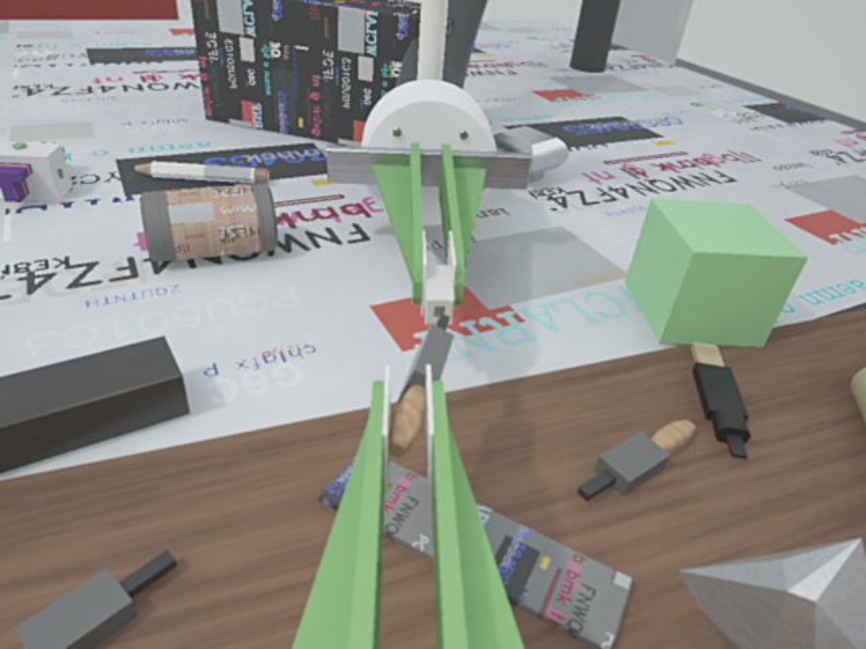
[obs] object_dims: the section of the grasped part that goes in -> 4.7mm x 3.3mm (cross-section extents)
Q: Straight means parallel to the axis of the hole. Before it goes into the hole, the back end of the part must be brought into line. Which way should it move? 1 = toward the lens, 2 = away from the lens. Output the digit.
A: 2

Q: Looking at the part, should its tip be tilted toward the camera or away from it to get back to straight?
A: toward

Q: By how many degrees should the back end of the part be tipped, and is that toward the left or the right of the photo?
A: 13.5°, toward the right.

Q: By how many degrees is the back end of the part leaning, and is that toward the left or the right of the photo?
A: 13.5°, toward the left.

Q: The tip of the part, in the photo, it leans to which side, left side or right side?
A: right

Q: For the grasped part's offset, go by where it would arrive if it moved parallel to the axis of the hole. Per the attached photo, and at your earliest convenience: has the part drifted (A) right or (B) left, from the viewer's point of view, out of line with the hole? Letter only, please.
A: A

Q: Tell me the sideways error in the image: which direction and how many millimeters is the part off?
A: Right, 1 mm

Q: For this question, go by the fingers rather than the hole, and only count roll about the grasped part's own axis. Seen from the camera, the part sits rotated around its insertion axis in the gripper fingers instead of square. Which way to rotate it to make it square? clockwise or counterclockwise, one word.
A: counterclockwise

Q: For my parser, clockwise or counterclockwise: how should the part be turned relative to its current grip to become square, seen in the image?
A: counterclockwise

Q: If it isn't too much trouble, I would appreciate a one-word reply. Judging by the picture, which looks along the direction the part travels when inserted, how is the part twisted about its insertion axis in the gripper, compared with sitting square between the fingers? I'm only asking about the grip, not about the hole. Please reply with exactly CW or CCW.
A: CW

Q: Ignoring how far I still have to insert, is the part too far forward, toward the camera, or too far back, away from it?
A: It's too far forward.

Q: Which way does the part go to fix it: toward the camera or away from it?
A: Away from the camera, 1 mm.
